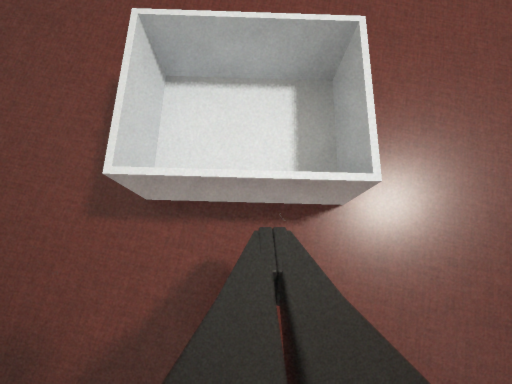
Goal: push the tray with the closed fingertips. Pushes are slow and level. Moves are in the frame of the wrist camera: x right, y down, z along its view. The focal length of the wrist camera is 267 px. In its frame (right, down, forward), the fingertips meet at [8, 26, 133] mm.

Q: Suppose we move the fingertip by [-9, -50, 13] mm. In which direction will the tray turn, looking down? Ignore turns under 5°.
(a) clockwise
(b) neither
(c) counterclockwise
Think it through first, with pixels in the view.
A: The push goes from [271, 243] to [254, 147].
In the view, it goes mostly up.
The center of mass is at [247, 120]. Projected to the push's height, it's at [246, 94].
The push's line passes through the center of mass.
Pushing up, through the center of mass, slides it with almost no turn.
Answer: b

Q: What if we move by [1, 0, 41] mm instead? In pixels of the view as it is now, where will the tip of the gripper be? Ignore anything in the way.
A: [270, 231]

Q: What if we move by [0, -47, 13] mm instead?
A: [270, 151]

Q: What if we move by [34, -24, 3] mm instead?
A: [338, 194]

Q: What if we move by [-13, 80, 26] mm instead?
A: [246, 369]
